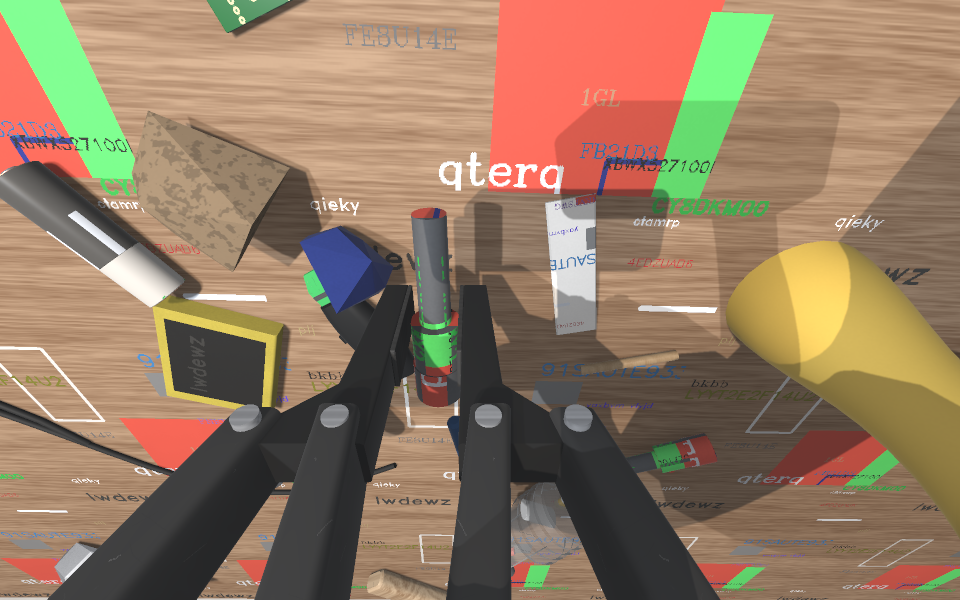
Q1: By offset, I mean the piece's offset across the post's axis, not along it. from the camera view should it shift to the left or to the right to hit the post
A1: to the right

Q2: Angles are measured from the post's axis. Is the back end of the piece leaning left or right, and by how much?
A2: Right, 11°

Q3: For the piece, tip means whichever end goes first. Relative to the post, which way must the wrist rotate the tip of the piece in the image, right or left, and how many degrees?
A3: Right, 11 degrees

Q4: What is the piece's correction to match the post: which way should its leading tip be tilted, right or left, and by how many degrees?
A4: Right, 11 degrees

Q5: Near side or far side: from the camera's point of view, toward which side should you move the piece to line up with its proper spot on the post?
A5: Near side

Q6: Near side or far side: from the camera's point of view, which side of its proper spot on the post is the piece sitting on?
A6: Far side

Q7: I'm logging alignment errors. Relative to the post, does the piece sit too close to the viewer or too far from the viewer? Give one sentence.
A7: It sits too far from the viewer.
